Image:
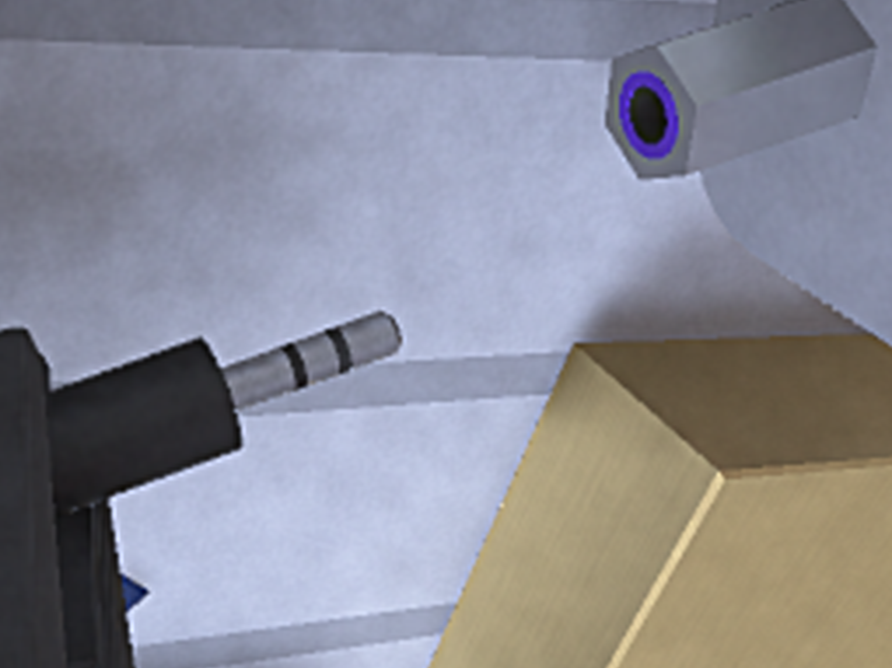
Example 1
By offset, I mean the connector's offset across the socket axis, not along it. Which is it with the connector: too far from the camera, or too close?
Too far from the camera, 8.7 mm.
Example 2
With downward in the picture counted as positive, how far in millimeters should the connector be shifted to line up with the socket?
-8.7 mm
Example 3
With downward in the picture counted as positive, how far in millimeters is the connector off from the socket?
+8.7 mm
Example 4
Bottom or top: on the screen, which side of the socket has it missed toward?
bottom
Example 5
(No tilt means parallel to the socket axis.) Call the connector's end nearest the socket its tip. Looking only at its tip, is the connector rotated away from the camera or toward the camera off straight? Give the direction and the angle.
Toward the camera, 3°
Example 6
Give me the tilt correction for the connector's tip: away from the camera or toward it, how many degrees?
Away from the camera, 3°
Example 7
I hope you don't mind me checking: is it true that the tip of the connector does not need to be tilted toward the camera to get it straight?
Yes
